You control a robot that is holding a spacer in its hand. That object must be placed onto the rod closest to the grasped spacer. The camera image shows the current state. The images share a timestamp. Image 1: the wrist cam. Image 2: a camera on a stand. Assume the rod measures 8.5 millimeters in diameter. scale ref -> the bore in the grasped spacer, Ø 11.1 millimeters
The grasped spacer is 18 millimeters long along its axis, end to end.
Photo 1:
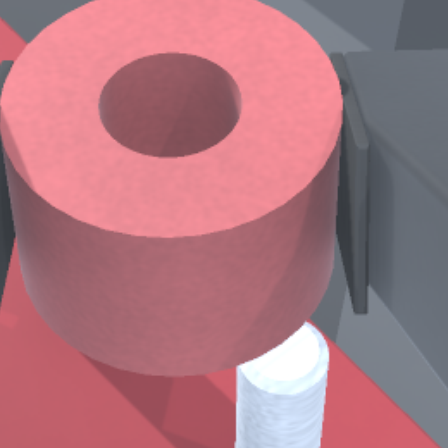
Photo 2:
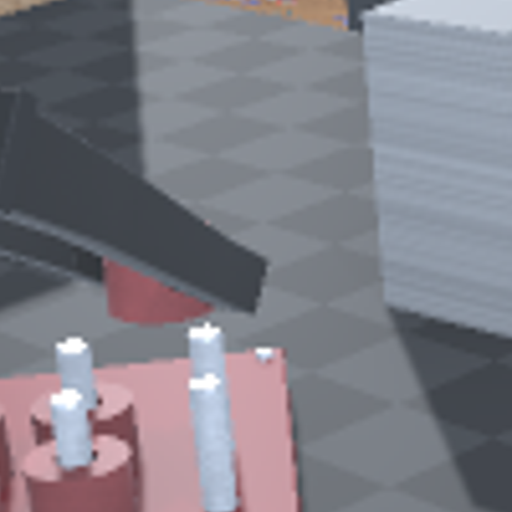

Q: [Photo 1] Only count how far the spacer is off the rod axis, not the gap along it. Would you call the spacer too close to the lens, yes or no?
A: Yes
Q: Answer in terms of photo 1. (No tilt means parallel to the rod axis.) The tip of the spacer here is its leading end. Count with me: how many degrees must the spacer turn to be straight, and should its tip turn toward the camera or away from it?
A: 5 degrees, away from the camera.
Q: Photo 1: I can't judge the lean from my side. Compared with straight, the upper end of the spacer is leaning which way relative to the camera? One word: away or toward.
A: away
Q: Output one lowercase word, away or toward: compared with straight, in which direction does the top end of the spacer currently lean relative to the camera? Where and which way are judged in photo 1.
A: away
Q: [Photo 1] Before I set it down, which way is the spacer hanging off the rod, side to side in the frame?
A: Left
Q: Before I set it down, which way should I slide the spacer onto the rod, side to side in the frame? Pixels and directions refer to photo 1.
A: Right
